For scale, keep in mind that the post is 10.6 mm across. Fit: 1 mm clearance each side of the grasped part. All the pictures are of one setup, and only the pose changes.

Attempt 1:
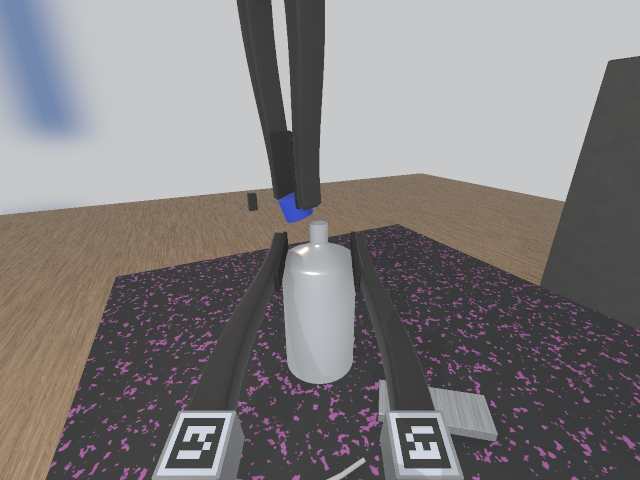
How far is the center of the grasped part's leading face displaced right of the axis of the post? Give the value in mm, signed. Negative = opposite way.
-11
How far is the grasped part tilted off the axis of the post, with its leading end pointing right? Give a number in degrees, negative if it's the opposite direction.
+20
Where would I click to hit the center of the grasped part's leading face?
(300, 216)
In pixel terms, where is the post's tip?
(318, 223)
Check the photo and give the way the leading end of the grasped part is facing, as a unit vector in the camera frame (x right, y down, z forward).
[0.34, 0.88, 0.33]

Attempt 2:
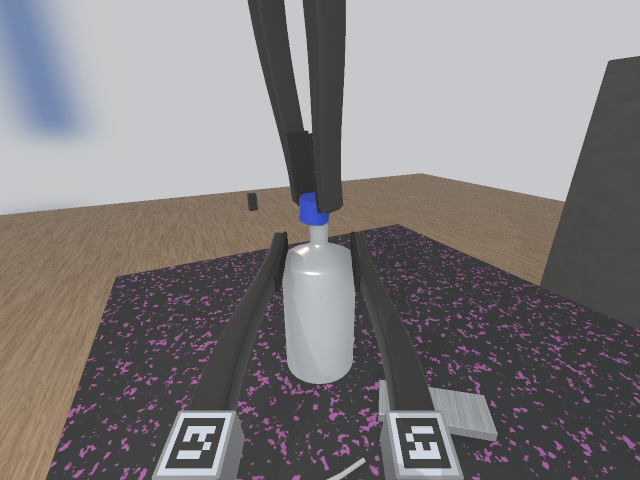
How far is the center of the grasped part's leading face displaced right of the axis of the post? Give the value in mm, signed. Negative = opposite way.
-3
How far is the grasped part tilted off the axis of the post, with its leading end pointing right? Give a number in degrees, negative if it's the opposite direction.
-4
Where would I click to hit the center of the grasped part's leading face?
(314, 219)
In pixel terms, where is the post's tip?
(318, 223)
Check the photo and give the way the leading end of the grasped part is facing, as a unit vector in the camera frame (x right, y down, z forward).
[-0.07, 0.89, 0.44]

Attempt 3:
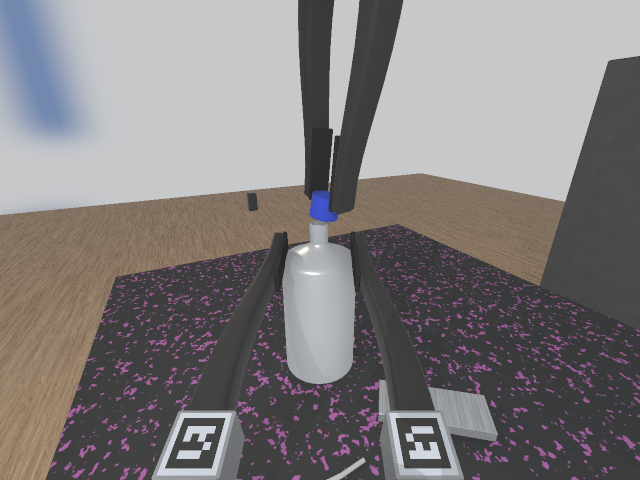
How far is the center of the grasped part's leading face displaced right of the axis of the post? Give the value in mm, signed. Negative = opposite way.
+3
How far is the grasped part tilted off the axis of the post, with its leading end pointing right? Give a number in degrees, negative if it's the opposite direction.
-10
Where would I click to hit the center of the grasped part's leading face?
(323, 216)
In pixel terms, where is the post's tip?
(318, 223)
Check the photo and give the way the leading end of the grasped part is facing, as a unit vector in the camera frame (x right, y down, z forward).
[-0.18, 0.90, 0.40]

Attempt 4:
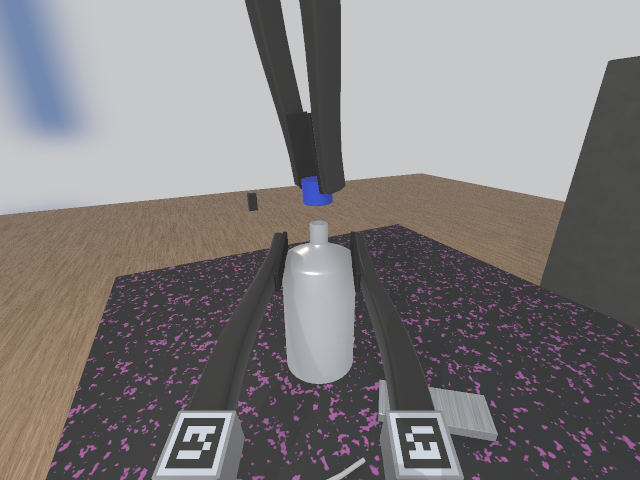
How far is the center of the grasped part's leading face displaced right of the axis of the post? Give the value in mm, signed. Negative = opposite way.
0
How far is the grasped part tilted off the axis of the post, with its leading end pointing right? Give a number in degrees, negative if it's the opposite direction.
+3
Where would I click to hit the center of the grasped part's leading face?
(318, 202)
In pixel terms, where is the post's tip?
(318, 223)
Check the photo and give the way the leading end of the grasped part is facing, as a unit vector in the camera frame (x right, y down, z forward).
[0.04, 0.93, 0.38]
